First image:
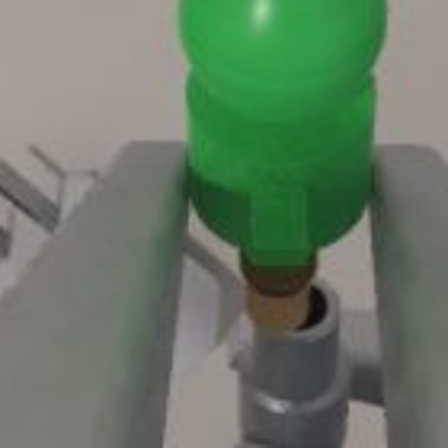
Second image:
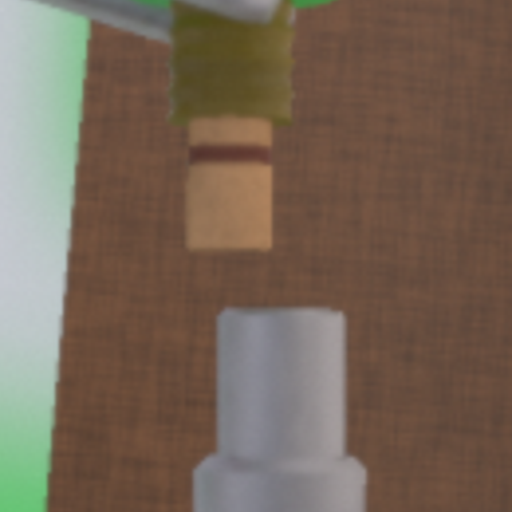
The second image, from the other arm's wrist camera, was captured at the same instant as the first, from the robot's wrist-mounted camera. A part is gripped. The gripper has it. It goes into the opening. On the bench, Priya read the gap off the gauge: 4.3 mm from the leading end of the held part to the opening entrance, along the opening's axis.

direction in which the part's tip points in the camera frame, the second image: [-0.01, 0.99, -0.11]
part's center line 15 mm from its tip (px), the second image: [230, 39]
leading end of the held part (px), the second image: [229, 250]
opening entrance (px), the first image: [297, 305]
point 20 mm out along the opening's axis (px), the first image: [301, 173]
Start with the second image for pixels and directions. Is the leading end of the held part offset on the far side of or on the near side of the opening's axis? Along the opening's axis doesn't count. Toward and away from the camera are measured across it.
far side
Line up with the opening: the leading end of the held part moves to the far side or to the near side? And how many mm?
near side, 2.0 mm
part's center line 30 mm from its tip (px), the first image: [281, 94]
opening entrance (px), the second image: [281, 310]
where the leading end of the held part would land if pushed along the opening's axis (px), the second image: [228, 311]
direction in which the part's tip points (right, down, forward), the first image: [0.00, 0.80, 0.60]
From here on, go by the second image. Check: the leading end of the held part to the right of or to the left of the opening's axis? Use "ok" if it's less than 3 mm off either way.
left
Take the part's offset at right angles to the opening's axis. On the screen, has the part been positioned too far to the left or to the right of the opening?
It has been positioned too far to the left.
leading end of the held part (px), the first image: [277, 310]
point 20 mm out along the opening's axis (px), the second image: [283, 24]
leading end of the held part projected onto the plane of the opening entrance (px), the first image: [277, 335]
